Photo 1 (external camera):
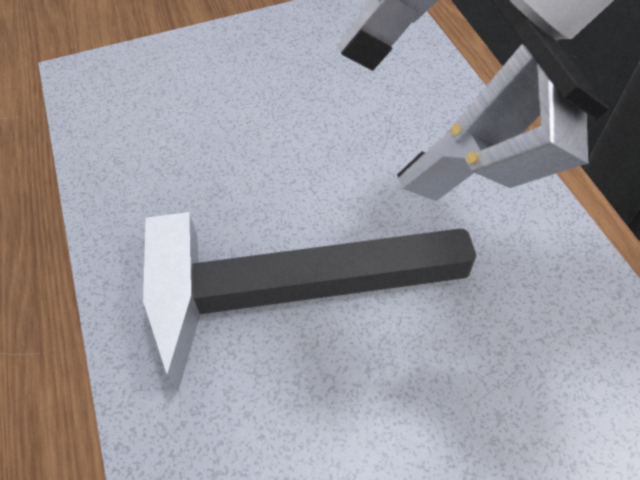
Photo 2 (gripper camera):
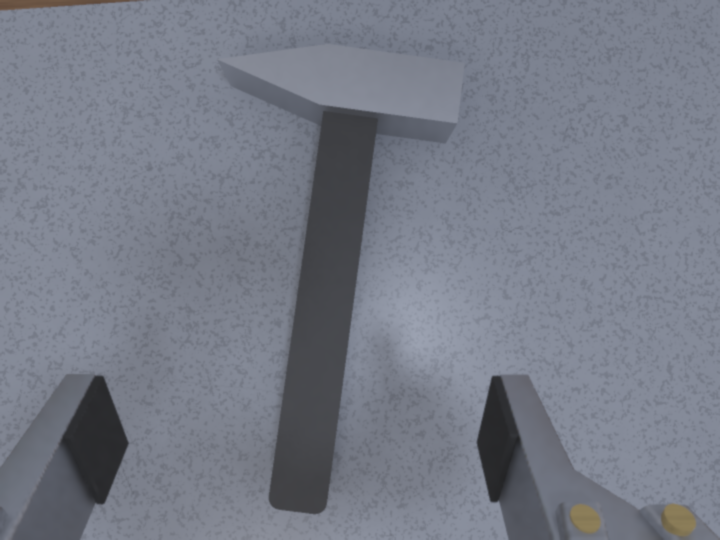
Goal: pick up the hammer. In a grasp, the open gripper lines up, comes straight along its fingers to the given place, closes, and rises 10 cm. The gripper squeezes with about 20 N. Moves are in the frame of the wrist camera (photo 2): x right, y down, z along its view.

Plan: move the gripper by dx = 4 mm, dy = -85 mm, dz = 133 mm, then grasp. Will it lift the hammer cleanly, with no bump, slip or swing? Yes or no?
Yes

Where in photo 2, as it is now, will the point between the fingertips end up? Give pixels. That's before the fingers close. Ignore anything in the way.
(340, 156)
